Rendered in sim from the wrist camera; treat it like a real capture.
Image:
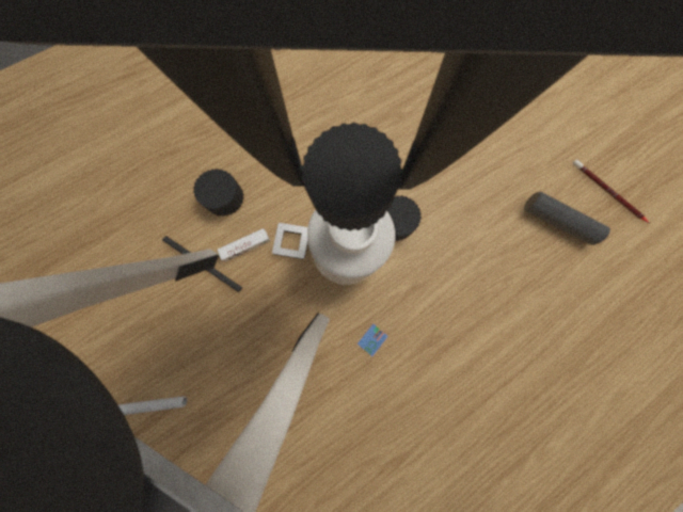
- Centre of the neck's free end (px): [353, 224]
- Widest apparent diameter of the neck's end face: 49 px
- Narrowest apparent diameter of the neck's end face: 47 px
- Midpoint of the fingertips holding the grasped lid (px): [351, 184]
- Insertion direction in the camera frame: [-0.04, 0.18, 0.98]
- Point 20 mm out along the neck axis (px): [355, 217]
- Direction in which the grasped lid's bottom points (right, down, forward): [0.05, 0.12, 0.99]

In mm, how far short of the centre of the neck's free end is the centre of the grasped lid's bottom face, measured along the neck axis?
Can't tell exactly at this size: about 64 to 89 mm. A closer look would settle it.
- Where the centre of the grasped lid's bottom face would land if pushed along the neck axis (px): [345, 224]
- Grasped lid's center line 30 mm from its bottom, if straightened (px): [356, 166]
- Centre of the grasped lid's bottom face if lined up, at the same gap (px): [363, 190]

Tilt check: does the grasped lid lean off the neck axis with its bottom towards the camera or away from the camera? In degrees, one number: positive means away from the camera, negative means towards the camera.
5

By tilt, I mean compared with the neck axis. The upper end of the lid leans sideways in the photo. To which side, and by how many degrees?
Left, 4°

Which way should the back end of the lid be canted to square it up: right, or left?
It should be canted right.

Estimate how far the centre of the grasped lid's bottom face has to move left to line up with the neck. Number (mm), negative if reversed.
-7

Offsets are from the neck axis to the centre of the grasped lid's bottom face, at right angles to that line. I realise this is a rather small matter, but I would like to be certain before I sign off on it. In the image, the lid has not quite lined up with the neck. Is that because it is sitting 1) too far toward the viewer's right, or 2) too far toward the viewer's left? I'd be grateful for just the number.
2
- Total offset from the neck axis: 7 mm
